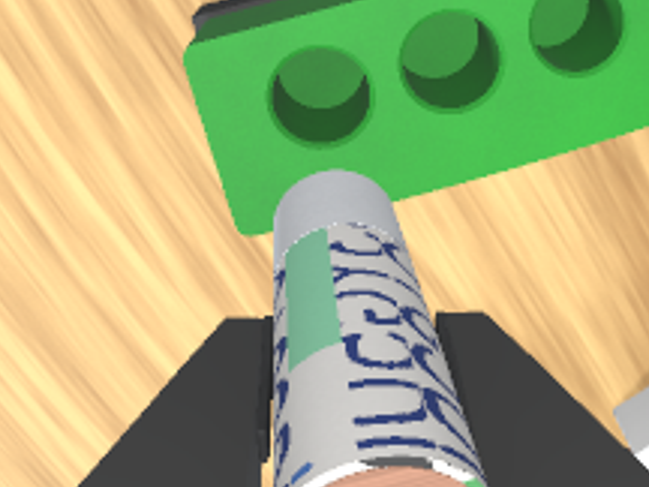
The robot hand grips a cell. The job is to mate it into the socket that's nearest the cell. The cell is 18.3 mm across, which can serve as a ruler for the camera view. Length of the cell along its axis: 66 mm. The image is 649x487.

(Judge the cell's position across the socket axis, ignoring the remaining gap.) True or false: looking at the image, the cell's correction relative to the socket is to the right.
False

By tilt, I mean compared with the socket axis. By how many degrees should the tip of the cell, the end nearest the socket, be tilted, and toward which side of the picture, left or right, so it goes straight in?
2.9° to the right

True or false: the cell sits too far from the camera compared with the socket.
True

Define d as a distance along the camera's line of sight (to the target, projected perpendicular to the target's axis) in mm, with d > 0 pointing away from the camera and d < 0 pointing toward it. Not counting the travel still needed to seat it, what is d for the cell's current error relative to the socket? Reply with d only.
8

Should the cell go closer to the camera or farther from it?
Closer
